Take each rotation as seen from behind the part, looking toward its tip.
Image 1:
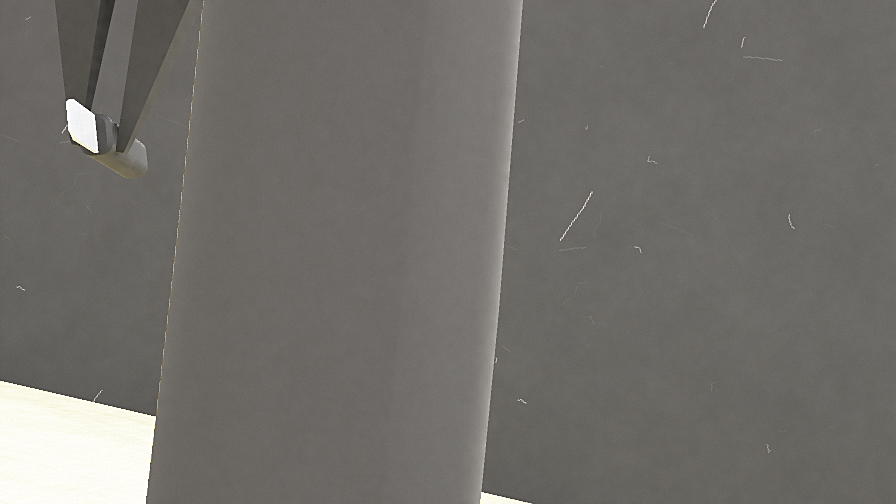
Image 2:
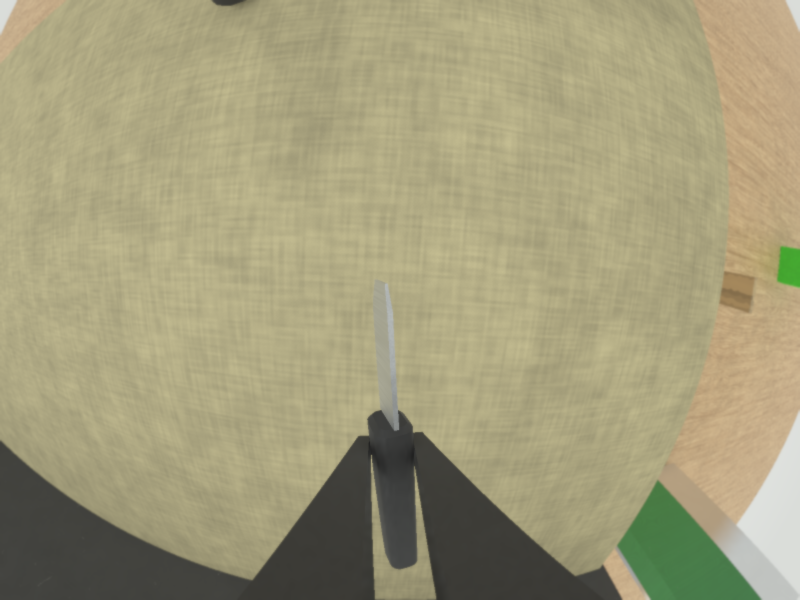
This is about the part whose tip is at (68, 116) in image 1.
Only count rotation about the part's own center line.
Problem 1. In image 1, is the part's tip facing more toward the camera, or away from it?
Toward
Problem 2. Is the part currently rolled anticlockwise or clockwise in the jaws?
Clockwise
